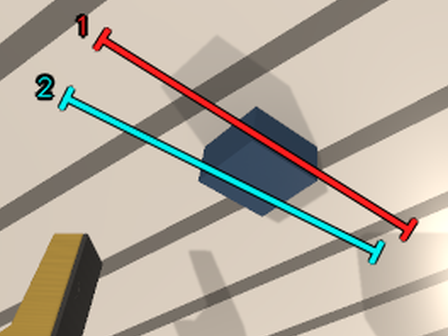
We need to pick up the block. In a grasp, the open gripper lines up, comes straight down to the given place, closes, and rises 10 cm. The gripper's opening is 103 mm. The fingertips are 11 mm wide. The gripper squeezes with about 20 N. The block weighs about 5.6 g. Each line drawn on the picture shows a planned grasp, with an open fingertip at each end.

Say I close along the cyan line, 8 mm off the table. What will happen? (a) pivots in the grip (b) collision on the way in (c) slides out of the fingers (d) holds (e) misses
d
